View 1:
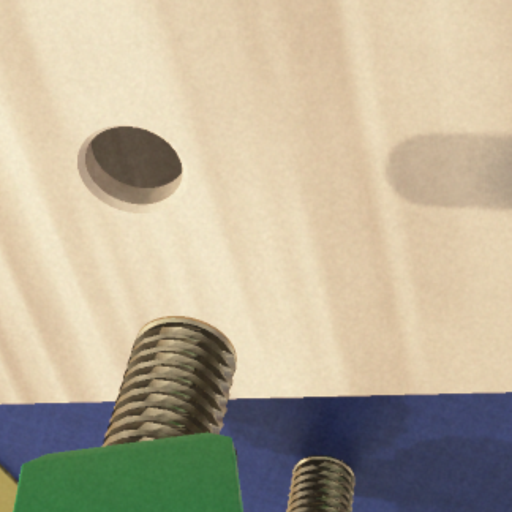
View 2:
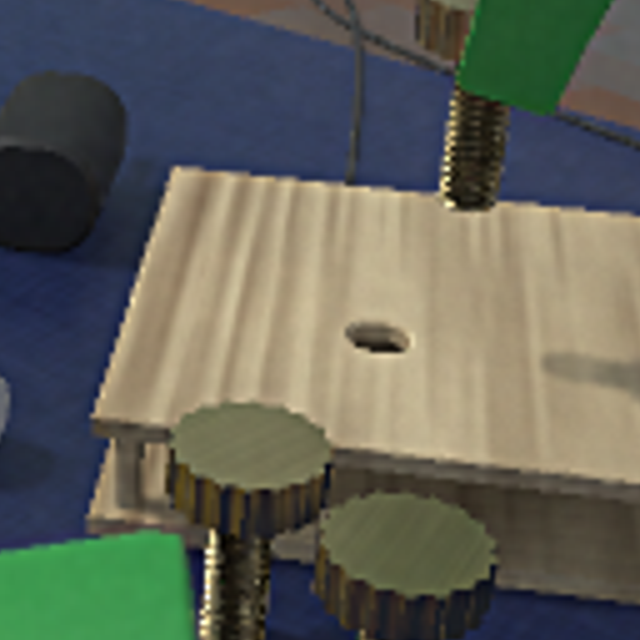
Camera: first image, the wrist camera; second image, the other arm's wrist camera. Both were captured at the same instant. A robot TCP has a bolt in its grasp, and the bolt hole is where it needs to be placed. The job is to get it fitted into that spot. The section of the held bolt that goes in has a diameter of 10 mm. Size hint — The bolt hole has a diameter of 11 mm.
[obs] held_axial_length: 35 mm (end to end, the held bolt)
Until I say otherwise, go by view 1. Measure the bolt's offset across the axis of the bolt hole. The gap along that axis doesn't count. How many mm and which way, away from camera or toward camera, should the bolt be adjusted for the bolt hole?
4.5 mm away from the camera.

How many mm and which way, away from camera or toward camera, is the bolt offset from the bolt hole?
4.5 mm toward the camera.

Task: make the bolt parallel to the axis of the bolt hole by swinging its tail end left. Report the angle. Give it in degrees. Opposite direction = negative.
-1

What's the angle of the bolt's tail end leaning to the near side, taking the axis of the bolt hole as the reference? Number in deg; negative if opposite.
-1

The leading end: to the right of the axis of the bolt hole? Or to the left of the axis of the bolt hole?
Right

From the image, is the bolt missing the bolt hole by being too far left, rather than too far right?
No
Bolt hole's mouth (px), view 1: (132, 170)
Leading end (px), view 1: (186, 350)
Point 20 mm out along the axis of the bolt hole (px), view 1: (89, 296)
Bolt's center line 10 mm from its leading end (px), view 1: (163, 433)
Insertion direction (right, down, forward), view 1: [0.19, -0.66, 0.72]
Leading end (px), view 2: (467, 201)
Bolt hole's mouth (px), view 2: (380, 336)
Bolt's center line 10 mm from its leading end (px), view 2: (475, 144)
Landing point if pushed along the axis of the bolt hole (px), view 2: (444, 345)
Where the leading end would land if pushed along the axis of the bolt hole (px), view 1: (232, 167)
